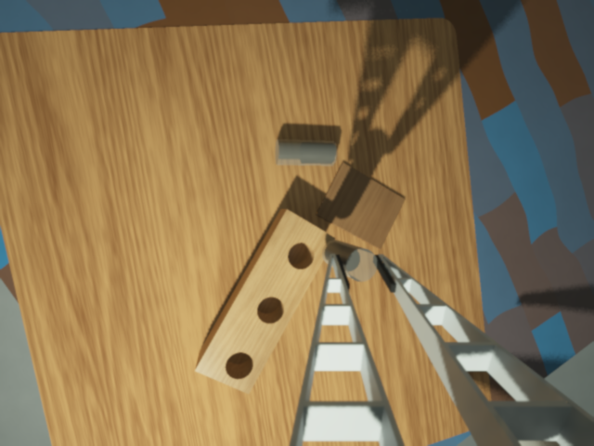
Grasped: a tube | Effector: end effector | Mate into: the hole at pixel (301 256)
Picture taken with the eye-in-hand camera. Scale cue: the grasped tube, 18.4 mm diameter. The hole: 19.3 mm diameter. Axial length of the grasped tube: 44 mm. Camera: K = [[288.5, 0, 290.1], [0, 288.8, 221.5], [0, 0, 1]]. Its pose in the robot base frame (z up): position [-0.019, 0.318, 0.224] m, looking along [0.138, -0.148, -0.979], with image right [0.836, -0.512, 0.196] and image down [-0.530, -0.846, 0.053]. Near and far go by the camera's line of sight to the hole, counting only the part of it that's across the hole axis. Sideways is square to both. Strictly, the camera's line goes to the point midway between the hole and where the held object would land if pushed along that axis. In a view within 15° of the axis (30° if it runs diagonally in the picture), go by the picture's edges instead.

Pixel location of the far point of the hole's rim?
(312,262)
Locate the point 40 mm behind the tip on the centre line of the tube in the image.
(358,263)
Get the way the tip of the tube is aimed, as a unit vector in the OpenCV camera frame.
[-0.20, -0.05, 0.98]
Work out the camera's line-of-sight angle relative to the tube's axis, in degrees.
22°
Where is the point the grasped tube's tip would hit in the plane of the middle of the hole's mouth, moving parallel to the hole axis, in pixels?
(330,251)
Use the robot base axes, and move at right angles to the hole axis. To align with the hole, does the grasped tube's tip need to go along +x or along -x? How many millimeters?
-x, 20.4 mm
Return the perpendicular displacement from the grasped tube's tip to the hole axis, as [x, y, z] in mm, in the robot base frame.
[-20.4, 8.9, 0.0]
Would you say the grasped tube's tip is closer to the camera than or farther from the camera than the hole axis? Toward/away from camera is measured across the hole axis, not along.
Farther
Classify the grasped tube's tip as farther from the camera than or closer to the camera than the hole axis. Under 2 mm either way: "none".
Farther
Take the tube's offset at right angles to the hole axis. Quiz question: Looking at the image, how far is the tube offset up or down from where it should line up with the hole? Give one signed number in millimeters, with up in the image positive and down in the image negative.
+13.7 mm
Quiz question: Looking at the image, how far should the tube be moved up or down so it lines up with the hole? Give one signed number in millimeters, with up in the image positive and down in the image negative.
-13.7 mm
